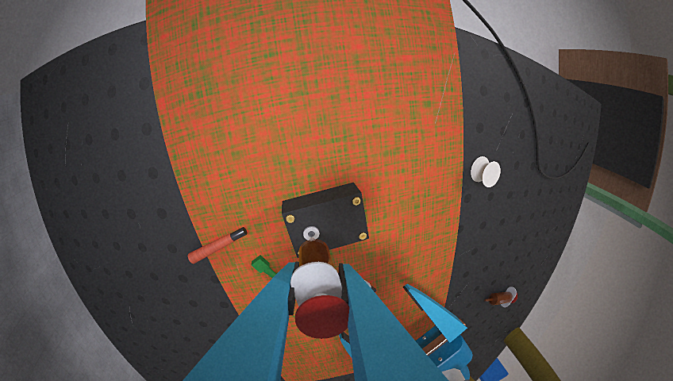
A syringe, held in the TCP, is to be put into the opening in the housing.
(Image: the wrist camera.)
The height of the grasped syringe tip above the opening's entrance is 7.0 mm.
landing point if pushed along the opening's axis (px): (311, 234)
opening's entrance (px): (311, 234)
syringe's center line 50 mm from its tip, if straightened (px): (320, 282)
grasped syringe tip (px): (312, 239)
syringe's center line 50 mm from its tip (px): (316, 271)
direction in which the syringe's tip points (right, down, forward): [-0.14, -0.20, 0.97]
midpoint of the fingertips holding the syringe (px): (318, 269)
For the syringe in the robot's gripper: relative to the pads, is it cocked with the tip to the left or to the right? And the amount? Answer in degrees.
left, 5°
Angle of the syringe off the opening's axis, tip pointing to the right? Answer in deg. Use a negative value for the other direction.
1
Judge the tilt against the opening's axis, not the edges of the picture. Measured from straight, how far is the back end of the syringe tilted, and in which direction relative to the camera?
10°, toward the camera
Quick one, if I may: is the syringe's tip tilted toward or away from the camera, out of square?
Away
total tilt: 10°
